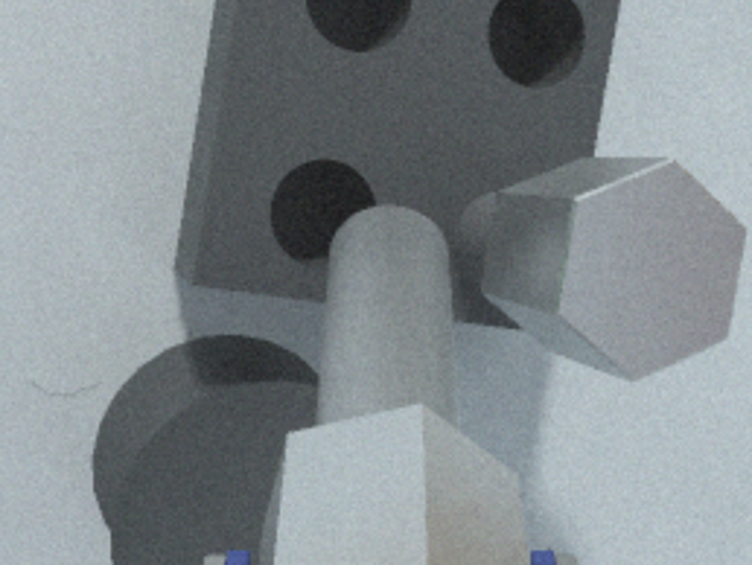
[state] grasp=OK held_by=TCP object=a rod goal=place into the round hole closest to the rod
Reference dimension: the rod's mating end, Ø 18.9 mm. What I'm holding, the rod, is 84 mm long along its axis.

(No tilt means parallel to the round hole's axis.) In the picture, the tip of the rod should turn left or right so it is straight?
left
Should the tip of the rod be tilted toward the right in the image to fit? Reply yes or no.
no
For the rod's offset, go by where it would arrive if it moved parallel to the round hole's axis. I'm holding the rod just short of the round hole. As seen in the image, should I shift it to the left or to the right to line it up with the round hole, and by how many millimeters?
To the left, 5 mm
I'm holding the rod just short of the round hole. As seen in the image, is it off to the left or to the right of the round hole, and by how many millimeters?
To the right, 5 mm
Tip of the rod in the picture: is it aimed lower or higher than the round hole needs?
higher
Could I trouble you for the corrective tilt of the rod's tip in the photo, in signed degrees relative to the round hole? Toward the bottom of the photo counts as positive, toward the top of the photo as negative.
+28°
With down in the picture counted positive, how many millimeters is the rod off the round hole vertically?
5 mm
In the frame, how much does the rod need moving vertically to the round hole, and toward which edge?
5 mm, toward the top edge
